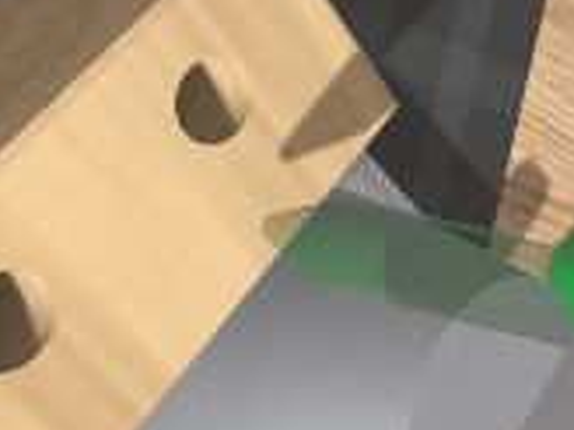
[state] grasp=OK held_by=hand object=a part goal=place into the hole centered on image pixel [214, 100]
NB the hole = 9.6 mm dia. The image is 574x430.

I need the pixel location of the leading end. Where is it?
(268, 226)
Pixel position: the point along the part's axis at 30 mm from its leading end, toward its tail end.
(523, 287)
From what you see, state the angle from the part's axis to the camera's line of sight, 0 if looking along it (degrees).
56°
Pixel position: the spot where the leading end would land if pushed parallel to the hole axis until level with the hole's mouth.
(224, 217)
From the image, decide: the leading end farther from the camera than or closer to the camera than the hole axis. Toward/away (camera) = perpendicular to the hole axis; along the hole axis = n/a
farther
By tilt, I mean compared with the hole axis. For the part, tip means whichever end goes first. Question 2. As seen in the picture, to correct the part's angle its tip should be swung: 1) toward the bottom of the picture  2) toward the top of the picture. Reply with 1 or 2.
1
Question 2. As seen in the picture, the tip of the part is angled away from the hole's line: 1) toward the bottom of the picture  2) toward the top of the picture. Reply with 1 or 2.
2
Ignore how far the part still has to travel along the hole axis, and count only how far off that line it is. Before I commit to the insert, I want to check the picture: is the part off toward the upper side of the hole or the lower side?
It's off toward the lower side in the picture.
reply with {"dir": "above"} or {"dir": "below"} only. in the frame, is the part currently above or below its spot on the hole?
{"dir": "below"}
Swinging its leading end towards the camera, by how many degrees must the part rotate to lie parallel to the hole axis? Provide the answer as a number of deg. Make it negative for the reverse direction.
-15
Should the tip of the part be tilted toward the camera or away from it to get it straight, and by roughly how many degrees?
Away from the camera, 15°
